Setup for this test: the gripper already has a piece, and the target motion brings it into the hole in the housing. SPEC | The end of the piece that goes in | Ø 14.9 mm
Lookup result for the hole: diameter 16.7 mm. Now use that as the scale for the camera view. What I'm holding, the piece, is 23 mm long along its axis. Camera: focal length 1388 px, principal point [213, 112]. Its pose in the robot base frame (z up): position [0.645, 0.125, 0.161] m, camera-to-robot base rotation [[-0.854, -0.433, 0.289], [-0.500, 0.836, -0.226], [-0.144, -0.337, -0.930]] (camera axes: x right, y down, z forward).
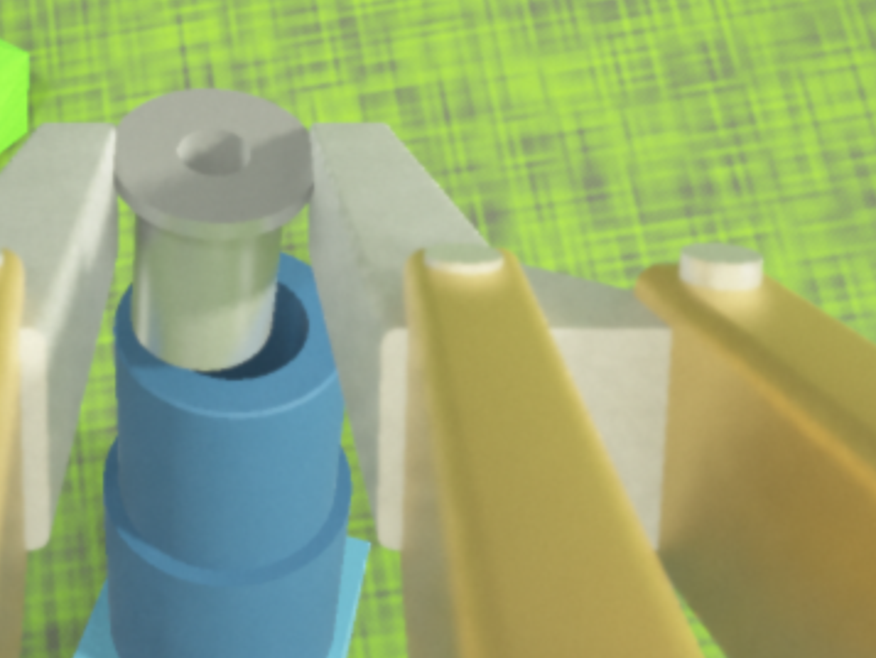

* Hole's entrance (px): [233, 322]
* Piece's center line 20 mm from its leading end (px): [212, 174]
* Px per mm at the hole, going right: 9.1
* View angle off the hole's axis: 44 deg
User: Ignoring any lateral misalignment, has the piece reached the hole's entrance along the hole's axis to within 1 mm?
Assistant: No
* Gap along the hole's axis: 4.0 mm
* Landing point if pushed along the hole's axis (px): [201, 342]
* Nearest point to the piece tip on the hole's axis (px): [234, 296]
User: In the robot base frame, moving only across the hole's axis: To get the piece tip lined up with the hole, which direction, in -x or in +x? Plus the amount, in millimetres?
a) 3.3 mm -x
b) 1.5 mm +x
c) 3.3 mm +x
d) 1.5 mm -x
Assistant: d
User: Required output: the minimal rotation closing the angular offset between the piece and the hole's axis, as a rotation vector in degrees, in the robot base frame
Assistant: [-1, 2, 1]
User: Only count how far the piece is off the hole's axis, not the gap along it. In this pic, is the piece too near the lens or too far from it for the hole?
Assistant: Too near
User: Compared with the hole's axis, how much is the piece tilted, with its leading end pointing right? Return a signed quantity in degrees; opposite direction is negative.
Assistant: -2
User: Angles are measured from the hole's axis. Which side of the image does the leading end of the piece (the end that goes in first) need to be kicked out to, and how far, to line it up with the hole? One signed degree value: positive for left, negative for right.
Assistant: -2°
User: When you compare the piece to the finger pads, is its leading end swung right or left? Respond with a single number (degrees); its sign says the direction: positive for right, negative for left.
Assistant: -3
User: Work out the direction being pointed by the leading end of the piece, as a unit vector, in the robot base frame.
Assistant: [-0.11, 0.55, -0.83]
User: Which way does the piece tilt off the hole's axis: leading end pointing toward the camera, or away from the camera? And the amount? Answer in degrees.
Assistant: Away, 1 deg
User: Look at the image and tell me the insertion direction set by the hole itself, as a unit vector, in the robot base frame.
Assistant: [-0.15, 0.53, -0.83]
